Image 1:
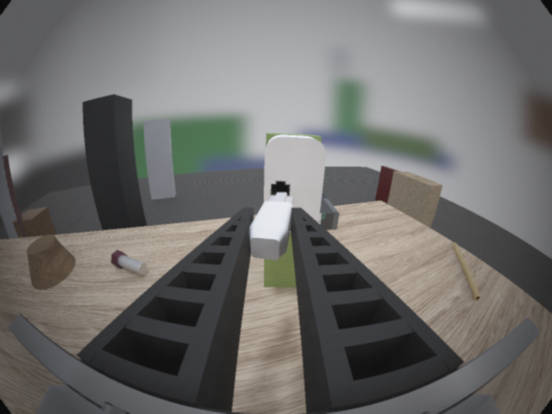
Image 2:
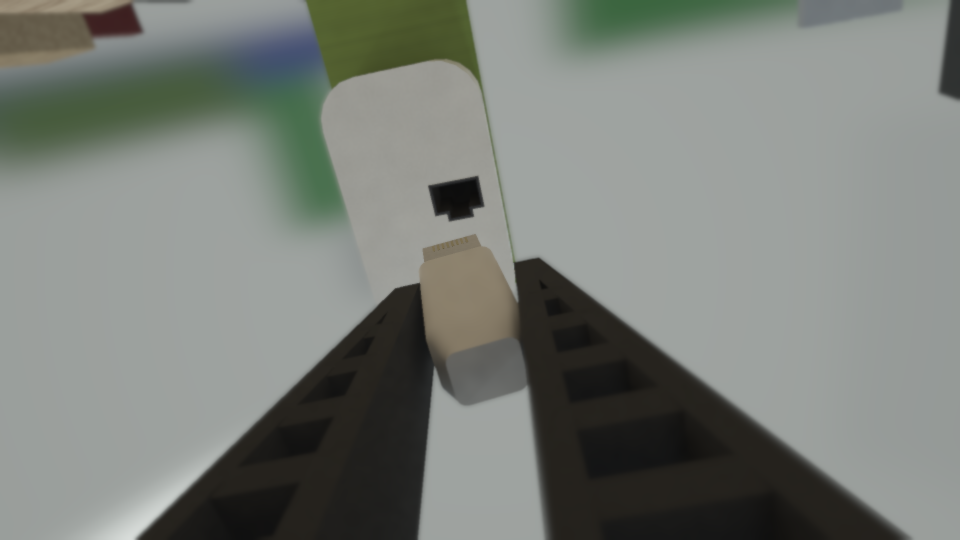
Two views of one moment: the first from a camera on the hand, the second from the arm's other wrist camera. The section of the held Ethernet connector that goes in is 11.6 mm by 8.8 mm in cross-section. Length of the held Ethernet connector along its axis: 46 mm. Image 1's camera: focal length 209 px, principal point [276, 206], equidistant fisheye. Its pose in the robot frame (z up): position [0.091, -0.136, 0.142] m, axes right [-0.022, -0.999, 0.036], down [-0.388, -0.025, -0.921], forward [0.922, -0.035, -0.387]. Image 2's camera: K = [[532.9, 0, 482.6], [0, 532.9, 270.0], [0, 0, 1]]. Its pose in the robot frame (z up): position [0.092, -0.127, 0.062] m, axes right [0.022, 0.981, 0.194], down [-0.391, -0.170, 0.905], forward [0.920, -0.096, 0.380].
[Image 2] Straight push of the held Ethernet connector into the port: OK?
No. Tilt the held Ethernet connector's rear end 8° left and 3° to the far side, pivoting on its tip. Twist it 2° clockwise, as seen from its rear end. Move the held Ethernet connector 1 mm left and 4 mm to the near side. Then slide it straight in.
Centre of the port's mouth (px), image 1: [280, 189]
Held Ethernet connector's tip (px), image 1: [281, 202]
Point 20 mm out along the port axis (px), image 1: [280, 199]
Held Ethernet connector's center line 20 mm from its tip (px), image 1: [276, 217]
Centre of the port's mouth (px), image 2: [456, 196]
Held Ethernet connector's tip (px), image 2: [452, 254]
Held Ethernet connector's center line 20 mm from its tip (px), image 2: [464, 292]
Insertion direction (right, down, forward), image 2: [0.00, -0.39, 0.92]
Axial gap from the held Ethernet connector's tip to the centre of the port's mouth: 34 mm
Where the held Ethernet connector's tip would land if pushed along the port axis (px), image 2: [459, 210]
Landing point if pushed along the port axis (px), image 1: [280, 184]
